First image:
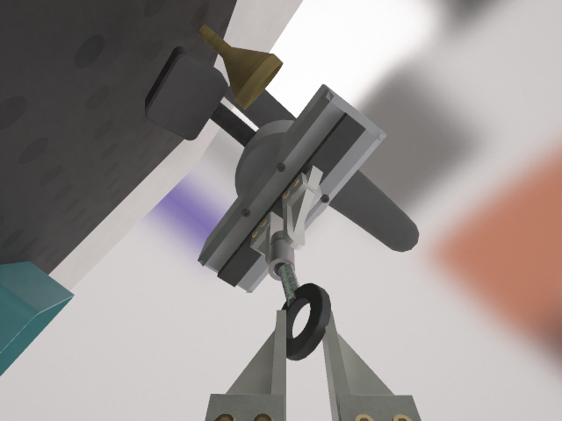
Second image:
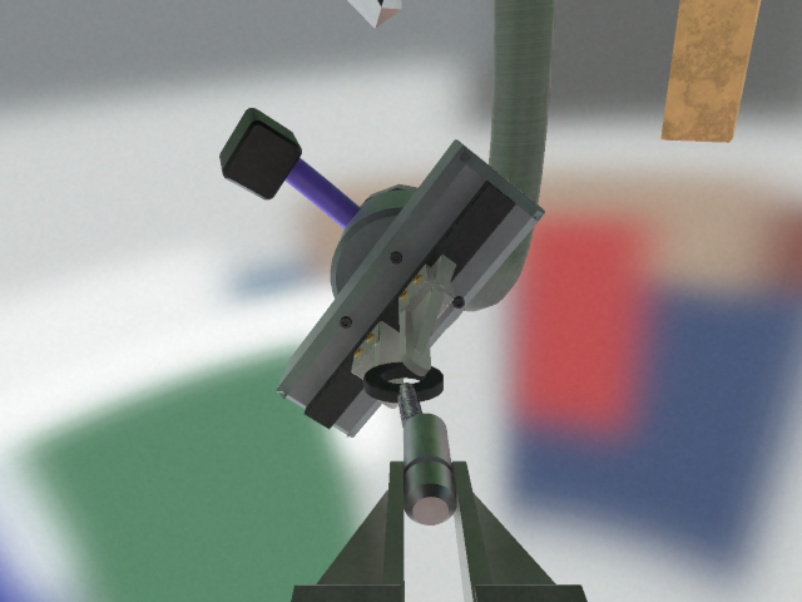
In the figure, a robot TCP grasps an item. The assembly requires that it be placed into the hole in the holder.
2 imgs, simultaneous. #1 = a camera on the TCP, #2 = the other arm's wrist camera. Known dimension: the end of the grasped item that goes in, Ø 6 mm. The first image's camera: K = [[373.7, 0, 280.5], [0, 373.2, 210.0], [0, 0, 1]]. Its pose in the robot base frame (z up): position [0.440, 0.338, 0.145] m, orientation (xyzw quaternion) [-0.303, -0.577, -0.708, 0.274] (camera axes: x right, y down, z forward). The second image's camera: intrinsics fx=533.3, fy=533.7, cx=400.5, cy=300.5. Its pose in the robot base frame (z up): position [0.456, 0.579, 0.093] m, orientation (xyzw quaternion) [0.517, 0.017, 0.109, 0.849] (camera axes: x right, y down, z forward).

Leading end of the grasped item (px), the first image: (286, 269)
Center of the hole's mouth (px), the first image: (281, 269)
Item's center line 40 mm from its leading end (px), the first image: (308, 343)
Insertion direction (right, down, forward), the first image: [0.01, -0.39, 0.92]
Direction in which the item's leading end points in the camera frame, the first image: [-0.15, -0.41, 0.90]
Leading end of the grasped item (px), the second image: (414, 426)
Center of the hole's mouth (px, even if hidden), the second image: (425, 431)
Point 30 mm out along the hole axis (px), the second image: (420, 371)
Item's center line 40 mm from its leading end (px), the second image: (401, 368)
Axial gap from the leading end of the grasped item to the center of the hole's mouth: 3 mm
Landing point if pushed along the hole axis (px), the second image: (414, 432)
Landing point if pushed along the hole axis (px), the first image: (286, 265)
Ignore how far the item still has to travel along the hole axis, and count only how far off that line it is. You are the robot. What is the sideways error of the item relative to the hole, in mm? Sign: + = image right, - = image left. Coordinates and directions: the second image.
-3 mm
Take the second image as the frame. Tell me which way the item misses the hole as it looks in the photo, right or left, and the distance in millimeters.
Left, 3 millimeters
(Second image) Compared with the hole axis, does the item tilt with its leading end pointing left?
No
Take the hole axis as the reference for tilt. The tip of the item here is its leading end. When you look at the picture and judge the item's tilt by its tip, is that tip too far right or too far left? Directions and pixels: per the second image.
The tip is too far right.
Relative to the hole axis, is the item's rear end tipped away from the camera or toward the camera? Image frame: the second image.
Away
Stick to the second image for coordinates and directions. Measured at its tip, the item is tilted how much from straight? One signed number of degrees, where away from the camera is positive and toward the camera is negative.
-8°
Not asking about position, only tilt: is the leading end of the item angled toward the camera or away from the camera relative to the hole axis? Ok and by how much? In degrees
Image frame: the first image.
Toward, 1°
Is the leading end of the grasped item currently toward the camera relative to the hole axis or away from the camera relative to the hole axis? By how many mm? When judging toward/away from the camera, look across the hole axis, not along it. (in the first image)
Toward, 2 mm
